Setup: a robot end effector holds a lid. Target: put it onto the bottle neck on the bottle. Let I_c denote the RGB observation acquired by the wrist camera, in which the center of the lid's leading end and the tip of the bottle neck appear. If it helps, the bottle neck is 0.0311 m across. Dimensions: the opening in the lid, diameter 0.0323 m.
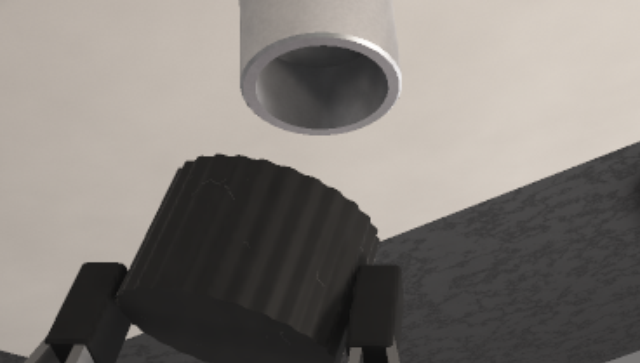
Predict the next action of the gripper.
Swing the lid's rear end 21 deg right and 4 deg closer to the camera, pivoting on its leading end. Move the lid 9.0 mm right. Then slide it straight on.

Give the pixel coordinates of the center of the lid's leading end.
(278, 215)

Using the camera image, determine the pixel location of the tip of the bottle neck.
(323, 90)

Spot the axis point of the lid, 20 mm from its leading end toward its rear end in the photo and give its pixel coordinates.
(237, 319)

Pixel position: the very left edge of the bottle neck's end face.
(243, 91)

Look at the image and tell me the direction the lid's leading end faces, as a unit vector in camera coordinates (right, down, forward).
[0.22, -0.84, 0.50]

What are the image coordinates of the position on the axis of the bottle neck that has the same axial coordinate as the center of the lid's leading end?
(330, 214)

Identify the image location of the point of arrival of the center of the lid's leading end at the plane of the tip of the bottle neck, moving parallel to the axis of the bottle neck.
(275, 89)
